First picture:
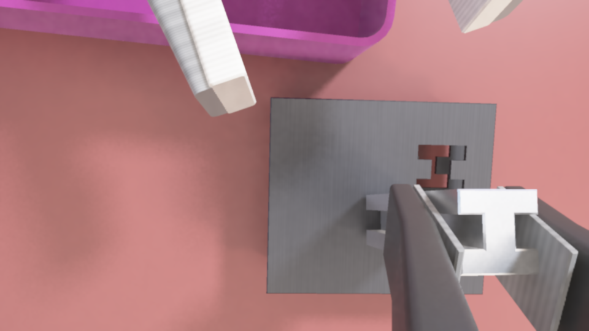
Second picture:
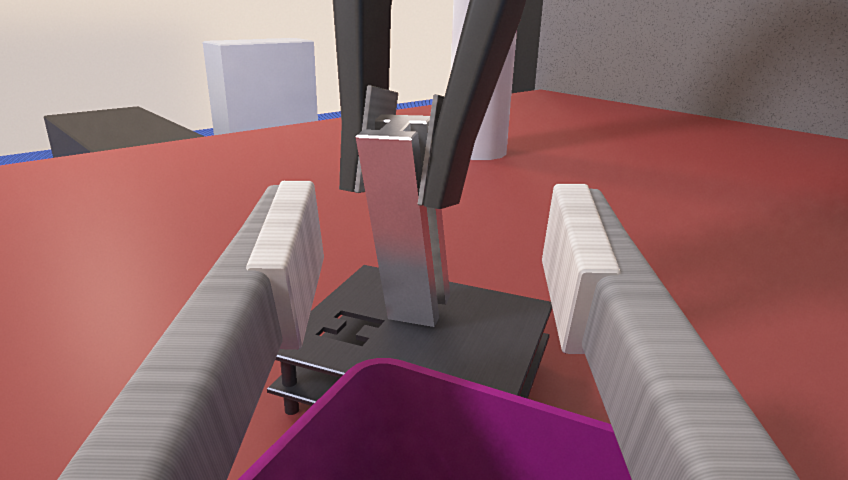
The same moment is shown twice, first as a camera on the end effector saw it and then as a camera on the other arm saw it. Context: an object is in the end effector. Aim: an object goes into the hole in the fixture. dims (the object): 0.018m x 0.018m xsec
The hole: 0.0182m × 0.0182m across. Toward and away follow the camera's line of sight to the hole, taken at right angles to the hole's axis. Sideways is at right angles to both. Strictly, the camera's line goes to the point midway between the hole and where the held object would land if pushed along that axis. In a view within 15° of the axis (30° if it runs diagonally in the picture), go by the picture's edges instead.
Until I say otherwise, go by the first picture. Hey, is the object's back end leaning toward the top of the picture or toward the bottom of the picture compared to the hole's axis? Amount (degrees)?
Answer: 11° up
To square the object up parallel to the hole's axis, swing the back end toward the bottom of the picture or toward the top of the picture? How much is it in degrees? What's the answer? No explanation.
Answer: 11° down
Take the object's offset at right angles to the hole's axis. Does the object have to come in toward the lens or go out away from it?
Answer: out
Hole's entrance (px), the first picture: [441, 169]
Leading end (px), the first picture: [390, 219]
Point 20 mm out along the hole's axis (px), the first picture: [464, 176]
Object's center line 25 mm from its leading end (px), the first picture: [416, 222]
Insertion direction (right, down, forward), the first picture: [-0.05, -0.11, 0.99]
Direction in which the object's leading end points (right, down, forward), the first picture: [-0.12, 0.08, 0.99]
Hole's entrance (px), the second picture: [350, 327]
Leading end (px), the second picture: [419, 308]
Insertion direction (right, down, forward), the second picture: [-0.02, 0.92, 0.40]
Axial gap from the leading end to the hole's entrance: 2.3 mm
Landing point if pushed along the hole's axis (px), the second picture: [419, 313]
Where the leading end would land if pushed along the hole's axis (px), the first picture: [388, 218]
